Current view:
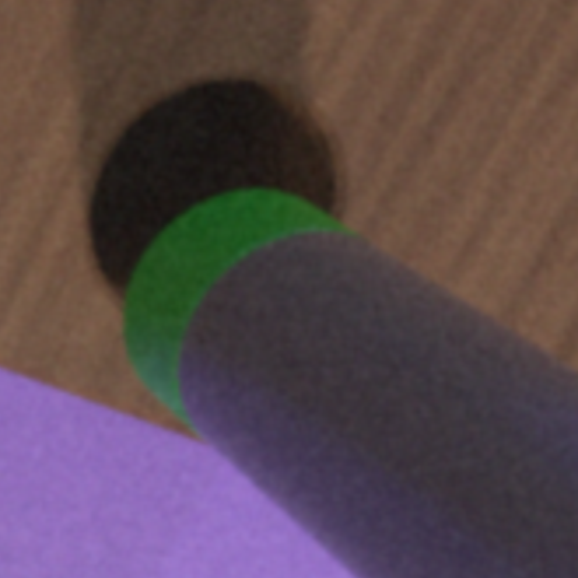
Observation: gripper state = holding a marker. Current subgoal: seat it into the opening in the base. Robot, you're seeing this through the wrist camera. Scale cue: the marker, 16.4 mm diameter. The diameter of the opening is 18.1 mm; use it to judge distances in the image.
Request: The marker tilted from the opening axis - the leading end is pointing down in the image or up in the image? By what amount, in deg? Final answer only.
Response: 1° up

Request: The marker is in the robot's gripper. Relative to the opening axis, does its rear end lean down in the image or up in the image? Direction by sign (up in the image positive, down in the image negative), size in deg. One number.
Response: -1

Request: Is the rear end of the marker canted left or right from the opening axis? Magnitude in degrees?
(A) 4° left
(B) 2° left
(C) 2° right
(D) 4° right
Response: D

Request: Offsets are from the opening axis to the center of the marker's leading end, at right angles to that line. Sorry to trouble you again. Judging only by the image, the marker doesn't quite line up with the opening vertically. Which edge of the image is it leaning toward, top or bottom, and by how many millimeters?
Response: Bottom, 5.1 mm

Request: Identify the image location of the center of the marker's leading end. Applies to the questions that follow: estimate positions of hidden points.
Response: (230, 300)

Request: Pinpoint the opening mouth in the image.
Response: (214, 207)

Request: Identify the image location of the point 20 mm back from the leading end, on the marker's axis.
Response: (344, 387)

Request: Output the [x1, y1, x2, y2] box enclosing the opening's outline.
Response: [92, 81, 338, 328]

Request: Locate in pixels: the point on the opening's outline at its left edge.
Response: (92, 207)

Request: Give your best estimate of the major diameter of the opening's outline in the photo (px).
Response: 267

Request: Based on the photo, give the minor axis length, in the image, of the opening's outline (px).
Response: 225

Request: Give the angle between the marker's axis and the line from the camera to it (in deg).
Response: 28

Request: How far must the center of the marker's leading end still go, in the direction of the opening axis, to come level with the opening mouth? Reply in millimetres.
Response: 6.8 mm

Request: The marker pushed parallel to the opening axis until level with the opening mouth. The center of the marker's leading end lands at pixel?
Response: (202, 276)

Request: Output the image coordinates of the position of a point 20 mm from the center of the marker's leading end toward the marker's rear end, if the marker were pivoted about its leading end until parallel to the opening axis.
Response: (325, 382)
